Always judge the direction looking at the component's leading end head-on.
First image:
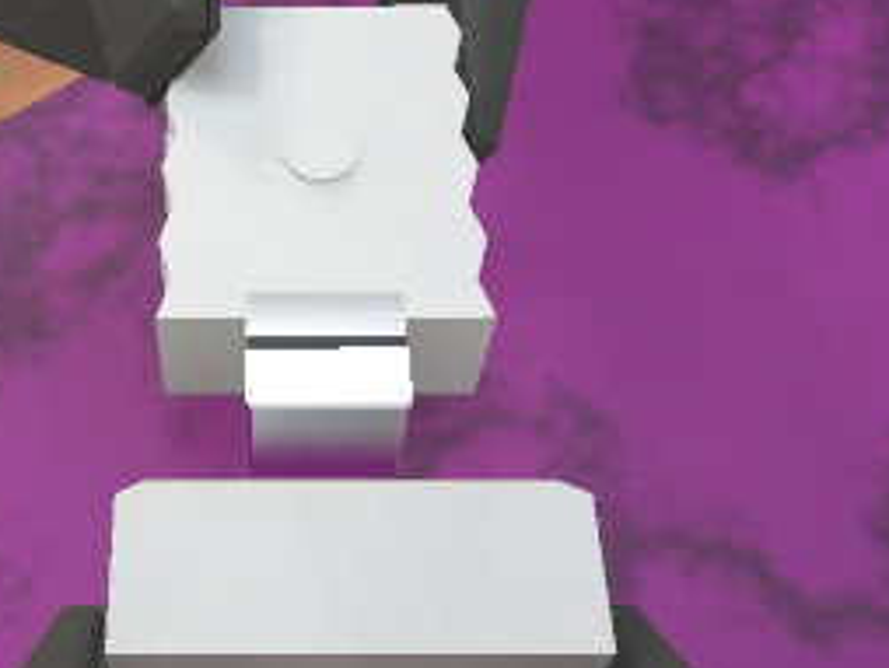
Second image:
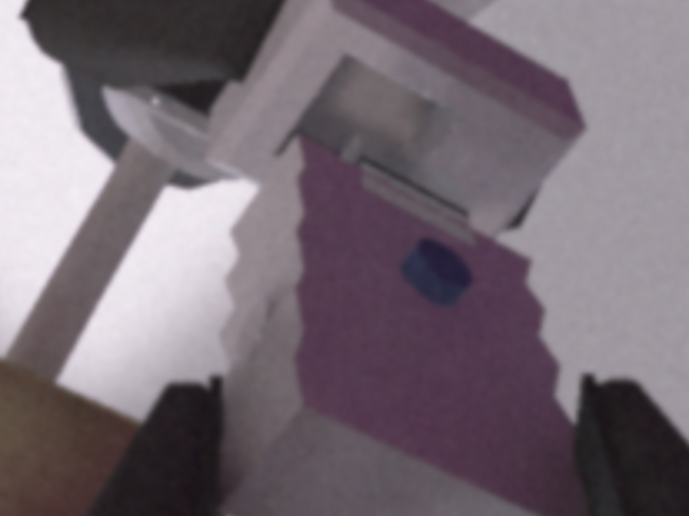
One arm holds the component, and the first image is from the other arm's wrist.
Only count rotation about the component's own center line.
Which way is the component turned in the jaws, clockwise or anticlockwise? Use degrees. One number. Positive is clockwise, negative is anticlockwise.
-32

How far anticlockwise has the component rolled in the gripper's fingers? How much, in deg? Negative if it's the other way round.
32
